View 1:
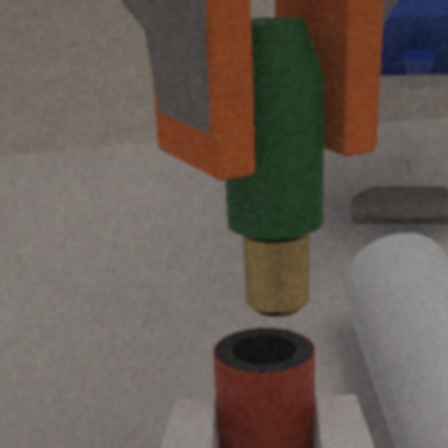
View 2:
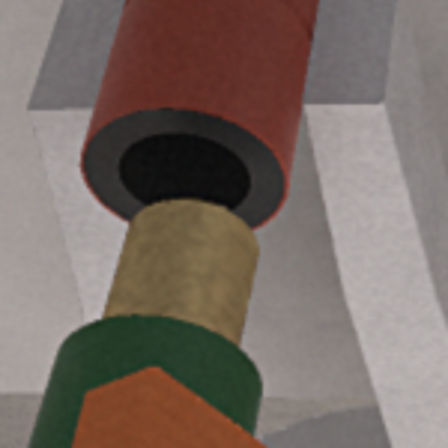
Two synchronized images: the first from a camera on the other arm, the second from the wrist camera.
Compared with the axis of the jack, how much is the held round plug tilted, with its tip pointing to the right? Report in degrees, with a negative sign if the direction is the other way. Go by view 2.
1.5

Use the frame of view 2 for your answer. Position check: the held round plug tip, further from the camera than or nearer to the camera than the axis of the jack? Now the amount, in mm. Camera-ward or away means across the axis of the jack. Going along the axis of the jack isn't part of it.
2 mm nearer

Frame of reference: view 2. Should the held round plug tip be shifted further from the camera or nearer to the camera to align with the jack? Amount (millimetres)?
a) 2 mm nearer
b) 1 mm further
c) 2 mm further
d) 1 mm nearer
c

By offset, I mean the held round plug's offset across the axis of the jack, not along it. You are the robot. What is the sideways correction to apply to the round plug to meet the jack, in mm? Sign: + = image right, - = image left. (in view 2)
-2 mm
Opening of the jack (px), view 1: (264, 349)
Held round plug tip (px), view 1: (278, 308)
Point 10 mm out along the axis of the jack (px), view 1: (262, 293)
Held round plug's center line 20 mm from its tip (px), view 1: (274, 184)
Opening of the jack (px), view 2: (185, 176)
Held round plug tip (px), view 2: (197, 229)
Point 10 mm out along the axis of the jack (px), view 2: (162, 275)
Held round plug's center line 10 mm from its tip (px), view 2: (170, 333)
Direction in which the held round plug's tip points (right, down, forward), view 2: [0.03, -0.67, 0.75]
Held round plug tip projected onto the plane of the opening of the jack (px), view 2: (211, 164)
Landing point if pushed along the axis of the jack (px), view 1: (278, 345)

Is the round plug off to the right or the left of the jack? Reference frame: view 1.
It's off to the right.

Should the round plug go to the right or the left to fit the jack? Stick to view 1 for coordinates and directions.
It should go to the left.
